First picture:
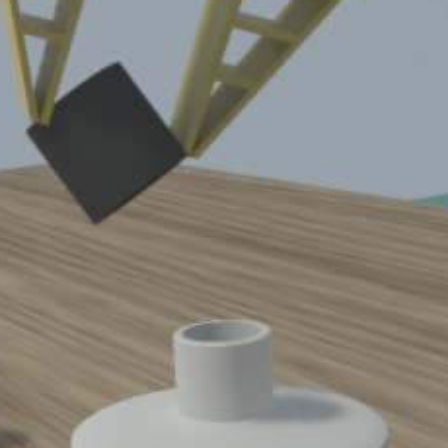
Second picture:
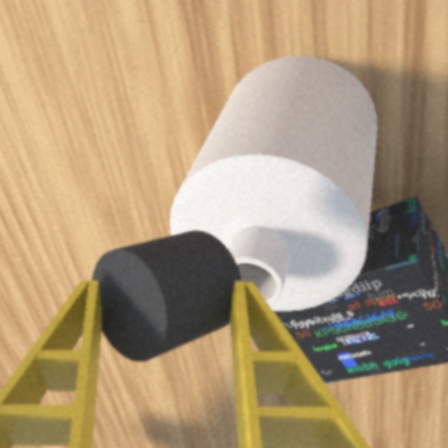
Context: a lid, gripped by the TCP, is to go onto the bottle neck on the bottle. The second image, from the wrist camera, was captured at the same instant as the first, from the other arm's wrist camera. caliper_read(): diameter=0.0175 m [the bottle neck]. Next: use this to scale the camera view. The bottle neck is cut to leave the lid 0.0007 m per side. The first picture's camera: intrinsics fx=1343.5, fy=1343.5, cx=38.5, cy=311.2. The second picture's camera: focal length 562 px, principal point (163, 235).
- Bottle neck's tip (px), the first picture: (221, 331)
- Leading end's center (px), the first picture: (141, 190)
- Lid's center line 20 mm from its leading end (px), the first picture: (78, 105)
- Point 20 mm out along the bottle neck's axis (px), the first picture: (216, 221)
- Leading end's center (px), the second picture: (202, 279)
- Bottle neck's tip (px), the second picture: (249, 283)
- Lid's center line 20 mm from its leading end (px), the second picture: (132, 303)
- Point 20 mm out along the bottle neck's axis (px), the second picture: (232, 338)
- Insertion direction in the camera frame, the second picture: [0.32, -0.61, 0.73]
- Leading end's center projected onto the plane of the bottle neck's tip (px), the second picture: (228, 216)
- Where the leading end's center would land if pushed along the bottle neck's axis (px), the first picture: (149, 312)
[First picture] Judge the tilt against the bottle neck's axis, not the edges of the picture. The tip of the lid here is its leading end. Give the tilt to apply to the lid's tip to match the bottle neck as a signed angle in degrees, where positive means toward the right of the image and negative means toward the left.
-33.2°
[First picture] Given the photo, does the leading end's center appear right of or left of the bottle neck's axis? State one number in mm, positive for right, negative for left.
-13.2
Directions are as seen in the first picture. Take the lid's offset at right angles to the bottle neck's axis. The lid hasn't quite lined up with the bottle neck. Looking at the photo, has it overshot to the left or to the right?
It has overshot to the left.
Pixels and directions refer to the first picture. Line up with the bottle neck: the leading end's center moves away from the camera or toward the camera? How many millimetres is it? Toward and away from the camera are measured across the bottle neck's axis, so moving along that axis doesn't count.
Toward, 17.8 mm
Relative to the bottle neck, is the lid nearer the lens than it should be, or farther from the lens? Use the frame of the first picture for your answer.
Farther
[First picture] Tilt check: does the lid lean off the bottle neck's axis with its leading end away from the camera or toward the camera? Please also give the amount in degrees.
Toward, 9.9 degrees
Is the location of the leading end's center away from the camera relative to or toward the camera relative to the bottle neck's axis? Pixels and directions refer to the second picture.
Toward
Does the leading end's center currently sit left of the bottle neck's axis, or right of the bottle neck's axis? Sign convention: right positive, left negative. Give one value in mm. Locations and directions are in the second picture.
-10.7
